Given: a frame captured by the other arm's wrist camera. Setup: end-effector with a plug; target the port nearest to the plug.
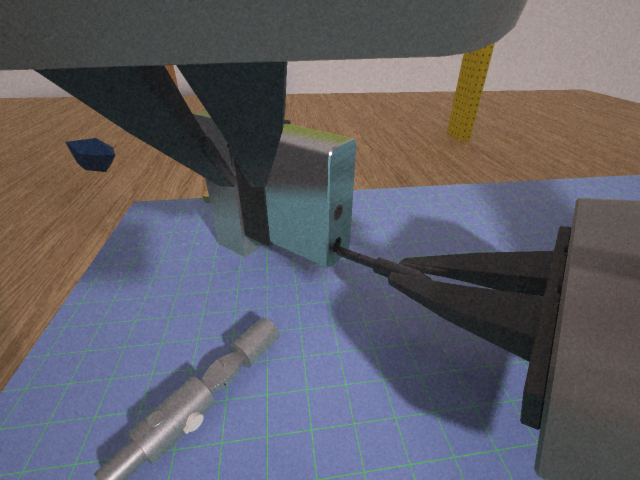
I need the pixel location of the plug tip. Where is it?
(338, 250)

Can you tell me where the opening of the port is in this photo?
(337, 244)

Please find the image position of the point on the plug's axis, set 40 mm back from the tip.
(391, 270)

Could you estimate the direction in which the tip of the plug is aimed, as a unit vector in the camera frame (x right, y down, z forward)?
[-0.79, -0.28, 0.54]

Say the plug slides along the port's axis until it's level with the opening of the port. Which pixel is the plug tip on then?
(336, 250)

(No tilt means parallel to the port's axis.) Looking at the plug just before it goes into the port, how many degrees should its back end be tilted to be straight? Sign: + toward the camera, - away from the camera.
-5°
